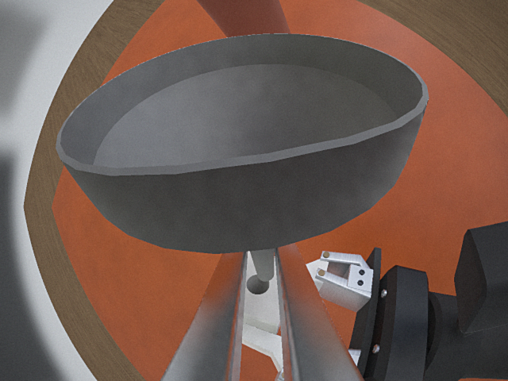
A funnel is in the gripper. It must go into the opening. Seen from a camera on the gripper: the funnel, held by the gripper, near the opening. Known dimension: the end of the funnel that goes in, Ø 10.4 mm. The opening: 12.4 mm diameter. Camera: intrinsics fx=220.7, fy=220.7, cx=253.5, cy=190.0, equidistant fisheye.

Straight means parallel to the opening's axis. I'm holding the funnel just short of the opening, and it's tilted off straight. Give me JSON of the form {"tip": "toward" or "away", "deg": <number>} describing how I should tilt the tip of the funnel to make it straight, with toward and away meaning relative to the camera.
{"tip": "toward", "deg": 7.4}
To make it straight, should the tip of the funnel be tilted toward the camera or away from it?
The tip should be tilted 7.4° toward the camera.
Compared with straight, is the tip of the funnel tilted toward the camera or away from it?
The tip is tilted 7.4° away from the camera.
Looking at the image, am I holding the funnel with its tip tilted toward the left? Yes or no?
No
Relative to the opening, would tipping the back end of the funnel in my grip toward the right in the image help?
Yes
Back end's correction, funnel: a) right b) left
a
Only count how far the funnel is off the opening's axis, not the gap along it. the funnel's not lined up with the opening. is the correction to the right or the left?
to the left
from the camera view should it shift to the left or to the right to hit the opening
to the left
